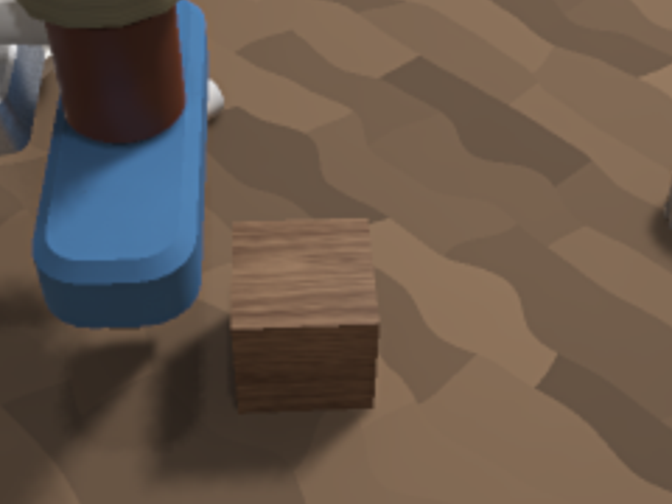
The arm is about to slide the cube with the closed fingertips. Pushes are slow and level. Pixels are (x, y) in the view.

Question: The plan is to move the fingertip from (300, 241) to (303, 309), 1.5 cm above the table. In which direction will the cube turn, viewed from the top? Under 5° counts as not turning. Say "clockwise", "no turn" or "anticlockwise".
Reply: no turn
